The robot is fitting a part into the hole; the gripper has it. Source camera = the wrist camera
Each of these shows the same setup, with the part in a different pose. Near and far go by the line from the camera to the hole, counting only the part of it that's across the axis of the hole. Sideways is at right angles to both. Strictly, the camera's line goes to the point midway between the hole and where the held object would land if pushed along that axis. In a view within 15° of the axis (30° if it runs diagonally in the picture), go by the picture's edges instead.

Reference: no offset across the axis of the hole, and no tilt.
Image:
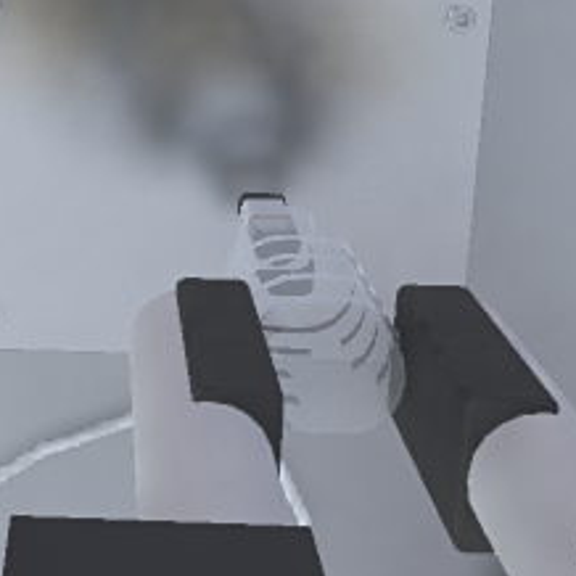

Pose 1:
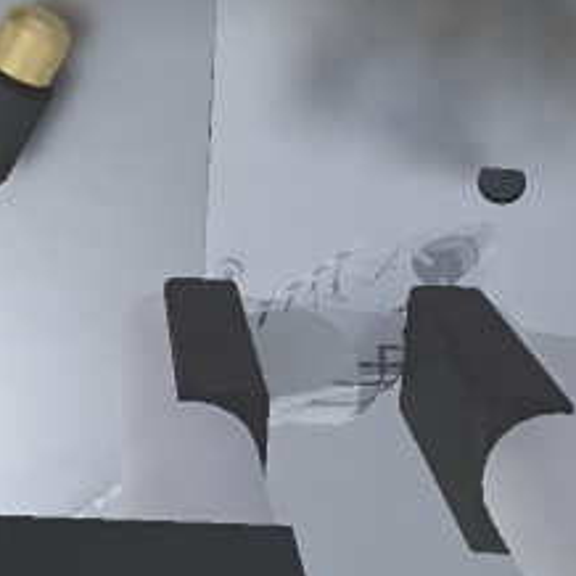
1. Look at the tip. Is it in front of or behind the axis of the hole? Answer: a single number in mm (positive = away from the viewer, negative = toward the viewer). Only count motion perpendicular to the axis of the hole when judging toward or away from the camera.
1.9
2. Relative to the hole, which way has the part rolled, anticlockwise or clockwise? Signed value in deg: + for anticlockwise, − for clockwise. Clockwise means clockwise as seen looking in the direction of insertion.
17
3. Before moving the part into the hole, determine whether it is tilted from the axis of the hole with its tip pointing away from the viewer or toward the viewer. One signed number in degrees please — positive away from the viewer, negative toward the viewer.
4
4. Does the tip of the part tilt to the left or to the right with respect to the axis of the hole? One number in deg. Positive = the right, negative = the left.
19
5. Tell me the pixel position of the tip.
[474, 237]
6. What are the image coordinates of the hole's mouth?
[501, 182]

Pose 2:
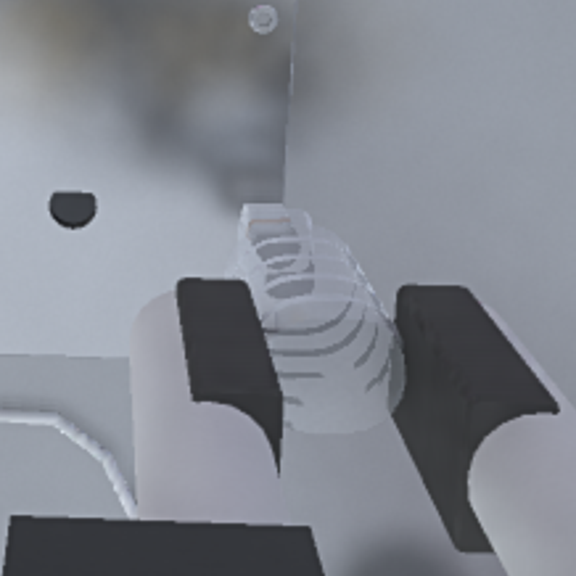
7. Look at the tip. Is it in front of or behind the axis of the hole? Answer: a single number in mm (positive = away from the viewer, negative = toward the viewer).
6.7
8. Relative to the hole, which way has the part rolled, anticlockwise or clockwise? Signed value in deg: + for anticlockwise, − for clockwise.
3
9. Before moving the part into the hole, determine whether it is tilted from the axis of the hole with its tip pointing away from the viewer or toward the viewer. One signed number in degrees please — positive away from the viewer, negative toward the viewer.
0
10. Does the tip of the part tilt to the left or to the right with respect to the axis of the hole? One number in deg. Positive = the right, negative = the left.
0
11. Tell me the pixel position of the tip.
[263, 214]
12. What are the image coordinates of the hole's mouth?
[73, 206]
